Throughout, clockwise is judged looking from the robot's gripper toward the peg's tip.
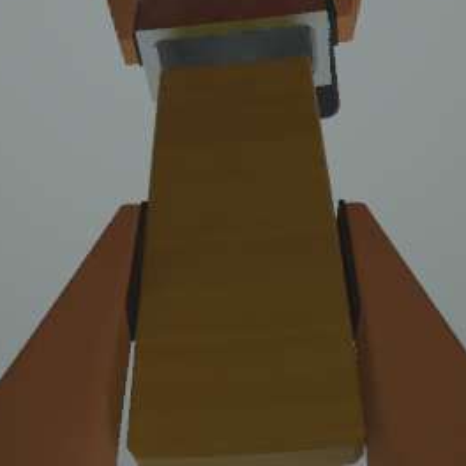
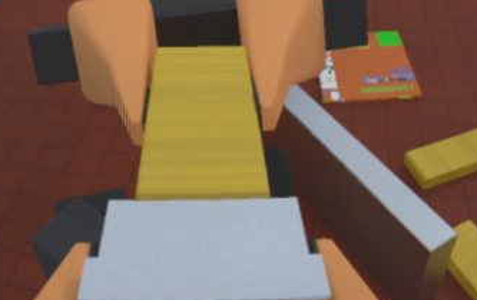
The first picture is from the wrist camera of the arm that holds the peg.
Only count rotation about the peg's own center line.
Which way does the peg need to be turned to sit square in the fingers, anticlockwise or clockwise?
clockwise
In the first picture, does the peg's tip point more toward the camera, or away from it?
away
